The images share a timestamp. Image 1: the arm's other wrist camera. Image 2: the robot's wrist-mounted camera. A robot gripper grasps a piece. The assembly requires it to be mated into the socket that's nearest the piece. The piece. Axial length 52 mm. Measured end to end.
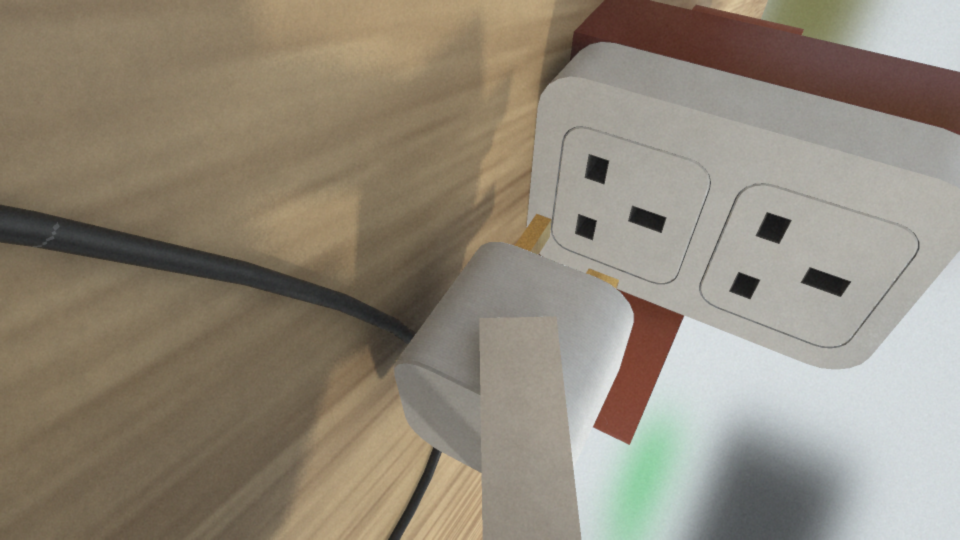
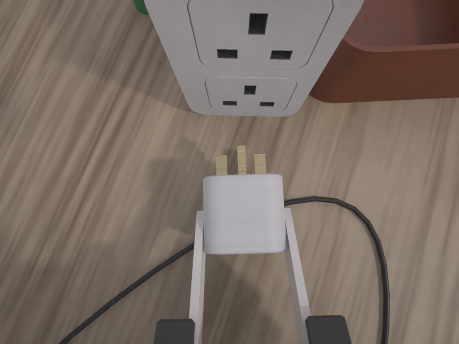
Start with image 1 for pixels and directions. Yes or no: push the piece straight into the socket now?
No. Tilt the piece's tail end 3.7° toward the viewer, pivoting on its tip. Move the piece 2.6 mm to the right and 3.2 mm away from the viewer. Then guide it straight in.
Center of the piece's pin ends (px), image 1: [575, 266]
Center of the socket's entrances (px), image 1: [621, 210]
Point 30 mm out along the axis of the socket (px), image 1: [581, 277]
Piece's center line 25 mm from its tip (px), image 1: [532, 340]
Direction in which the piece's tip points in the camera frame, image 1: [0.48, -0.68, 0.55]
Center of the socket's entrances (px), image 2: [249, 96]
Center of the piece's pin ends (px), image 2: [240, 150]
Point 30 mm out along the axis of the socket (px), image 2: [247, 148]
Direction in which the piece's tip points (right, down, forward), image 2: [-0.03, -0.99, 0.17]
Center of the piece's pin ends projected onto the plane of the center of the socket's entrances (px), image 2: [242, 97]
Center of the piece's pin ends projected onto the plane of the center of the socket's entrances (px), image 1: [618, 198]
